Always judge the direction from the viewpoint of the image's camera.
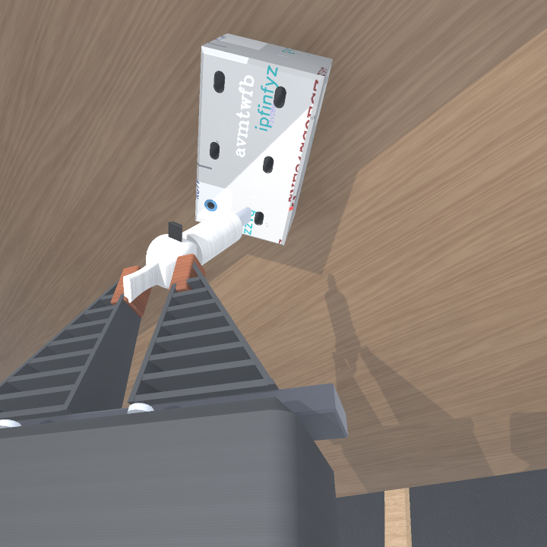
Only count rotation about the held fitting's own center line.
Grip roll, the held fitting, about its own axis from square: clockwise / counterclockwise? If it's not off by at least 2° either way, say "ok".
Clockwise
